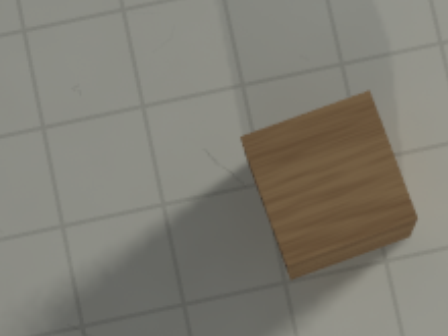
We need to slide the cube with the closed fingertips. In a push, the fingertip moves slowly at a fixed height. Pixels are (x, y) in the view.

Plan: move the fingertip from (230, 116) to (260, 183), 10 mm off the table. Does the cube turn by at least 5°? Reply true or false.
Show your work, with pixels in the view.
In the view, it goes mostly down.
The center of mass is at (328, 188). Projected to the push's height, it's at (328, 195).
The push's line passes left of the center of mass.
Pushing down, left of the center of mass, turns it counterclockwise.
Answer: true
